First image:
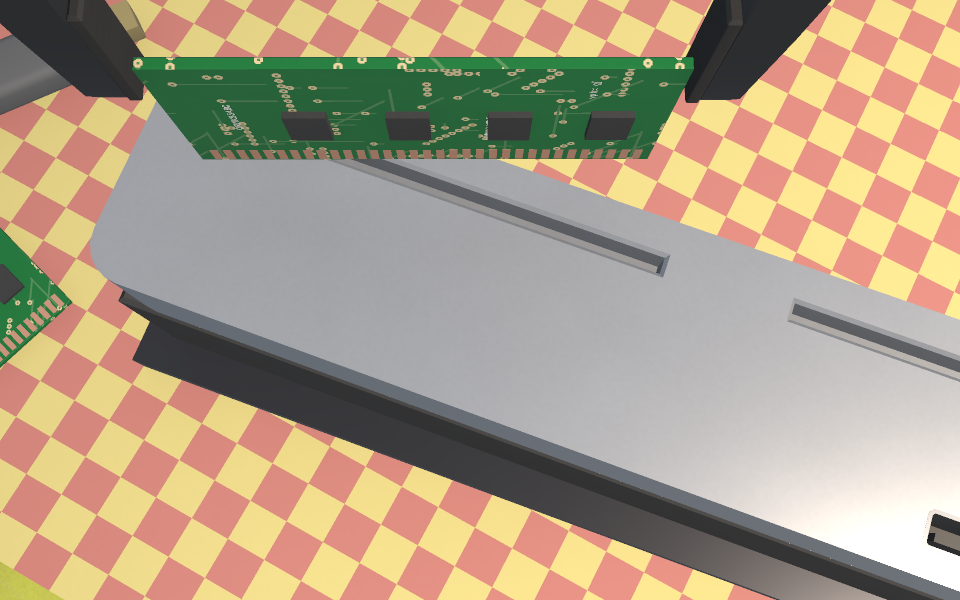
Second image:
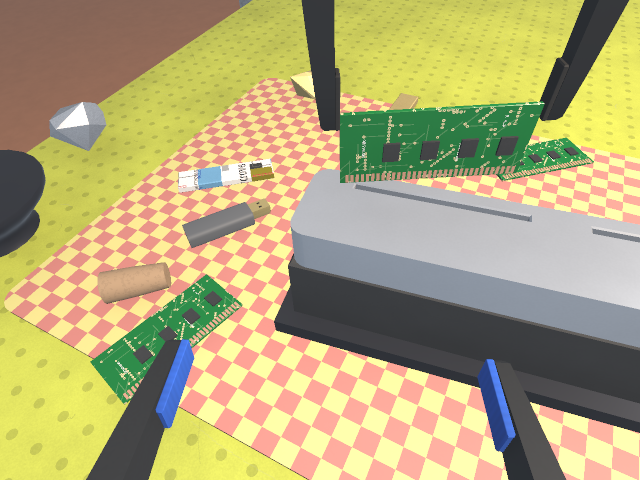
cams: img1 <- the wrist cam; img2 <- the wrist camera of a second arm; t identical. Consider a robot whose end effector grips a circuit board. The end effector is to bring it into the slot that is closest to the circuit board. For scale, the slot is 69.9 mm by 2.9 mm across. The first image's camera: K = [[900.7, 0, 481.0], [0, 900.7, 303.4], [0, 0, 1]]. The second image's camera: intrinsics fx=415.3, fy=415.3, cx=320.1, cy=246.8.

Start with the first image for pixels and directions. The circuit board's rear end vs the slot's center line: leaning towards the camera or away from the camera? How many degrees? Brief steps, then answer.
If it were straight, the circuit board would be seen about 23° from end-on
It's seen about 22° from end-on
Its rear end leans 23 - 22 = 1° towards the camera, so its lower end points away from the camera
Answer: Towards, 1°
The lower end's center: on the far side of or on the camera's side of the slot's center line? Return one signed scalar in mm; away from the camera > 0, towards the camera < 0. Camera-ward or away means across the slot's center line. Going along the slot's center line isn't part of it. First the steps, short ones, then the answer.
The first image: lower end at (425, 154), slot at (462, 194)
The second image: lower end at (427, 177), slot at (438, 201)
Let g be the gap along the axis, d the offset away from the first image's camera, and s the offset to the right in the first image
s ≈ -5.5 mm
In the first image it looks 6.1 mm out along the axis: 0.35 g + 0.94 d + 0.05 s = 6.1
In the second image it looks 8.1 mm out along the axis: 0.76 g + 0.6 d + 0.27 s = 8.1
Solving: g = 10.3 mm, d = 3.0 mm
Answer: 3.0
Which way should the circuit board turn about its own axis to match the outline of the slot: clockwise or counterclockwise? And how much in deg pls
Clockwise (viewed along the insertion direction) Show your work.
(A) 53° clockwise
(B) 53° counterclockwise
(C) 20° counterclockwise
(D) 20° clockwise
Across its lower end, its midline runs from (212, 155) to (638, 154)
Matched to the slot, that would run from (229, 86) to (628, 224)
So it's rolled about 20° counterclockwise
Answer: D
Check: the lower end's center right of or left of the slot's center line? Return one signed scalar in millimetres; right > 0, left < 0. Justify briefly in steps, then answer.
Lower end at (425, 154), slot at (462, 194)
Gap along the axis ≈ 10.5 mm
Pushed straight in, it lands at (428, 179)
Its miss has a component of 33.1 px left
Scale that way ≈ 6.03 px/mm
Offset = 33.1 / 6.03 = 5.5 mm
Answer: -5.5
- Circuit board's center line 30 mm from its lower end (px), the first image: (413, 62)
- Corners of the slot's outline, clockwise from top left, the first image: (270, 118), (665, 256), (659, 272), (263, 133)
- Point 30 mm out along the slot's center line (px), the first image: (462, 115)
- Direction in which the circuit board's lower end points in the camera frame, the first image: [-0.01, 0.21, 0.98]
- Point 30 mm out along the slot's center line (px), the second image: (454, 137)
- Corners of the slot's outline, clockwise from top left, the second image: (356, 183), (529, 215), (529, 220), (354, 187)
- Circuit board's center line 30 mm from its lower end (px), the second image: (441, 108)
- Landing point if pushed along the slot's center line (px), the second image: (423, 197)
